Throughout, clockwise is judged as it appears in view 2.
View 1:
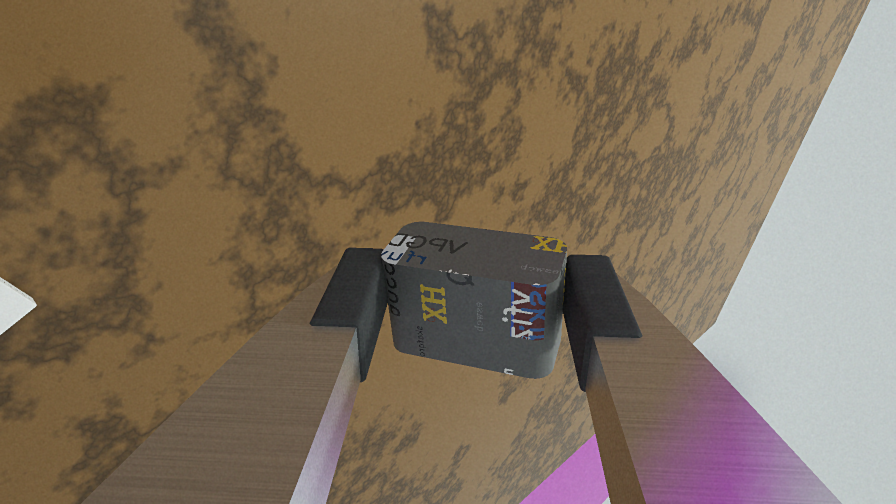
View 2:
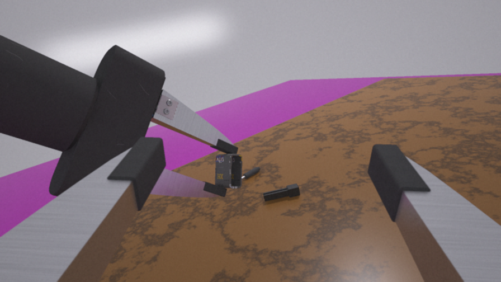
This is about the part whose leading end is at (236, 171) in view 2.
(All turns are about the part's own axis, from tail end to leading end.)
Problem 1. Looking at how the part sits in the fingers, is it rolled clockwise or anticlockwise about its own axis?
Anticlockwise

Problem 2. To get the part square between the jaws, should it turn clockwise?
Yes
